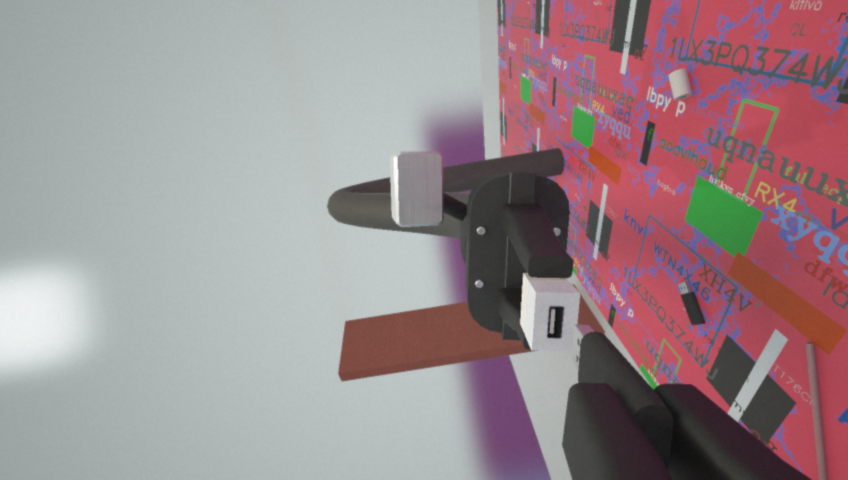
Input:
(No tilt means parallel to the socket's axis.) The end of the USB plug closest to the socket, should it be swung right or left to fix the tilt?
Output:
It should be swung left.
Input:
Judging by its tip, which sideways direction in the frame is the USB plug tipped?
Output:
Right
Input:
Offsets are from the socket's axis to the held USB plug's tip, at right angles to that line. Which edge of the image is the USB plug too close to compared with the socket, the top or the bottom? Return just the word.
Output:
top
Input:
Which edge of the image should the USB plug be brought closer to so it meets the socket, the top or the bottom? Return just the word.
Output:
bottom
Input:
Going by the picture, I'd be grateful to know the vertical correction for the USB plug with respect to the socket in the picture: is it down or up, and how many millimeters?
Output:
Down, 3.7 mm
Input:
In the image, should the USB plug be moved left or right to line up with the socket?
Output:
Left
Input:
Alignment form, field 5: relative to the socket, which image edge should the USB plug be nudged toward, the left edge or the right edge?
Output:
Left edge
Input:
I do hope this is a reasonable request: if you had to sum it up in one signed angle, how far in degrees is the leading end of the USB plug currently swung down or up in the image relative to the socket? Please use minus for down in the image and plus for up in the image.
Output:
-4°
